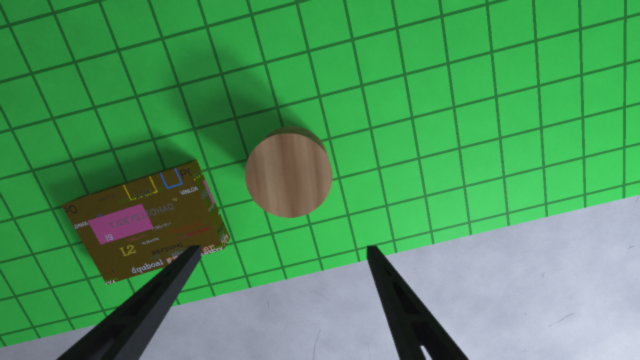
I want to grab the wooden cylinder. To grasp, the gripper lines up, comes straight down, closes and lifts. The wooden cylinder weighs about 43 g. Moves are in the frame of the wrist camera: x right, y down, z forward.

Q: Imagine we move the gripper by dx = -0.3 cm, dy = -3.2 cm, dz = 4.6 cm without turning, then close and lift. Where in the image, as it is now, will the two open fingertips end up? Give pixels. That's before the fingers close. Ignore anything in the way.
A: [225, 177] and [349, 178]

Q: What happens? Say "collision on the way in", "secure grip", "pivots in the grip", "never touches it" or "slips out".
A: secure grip
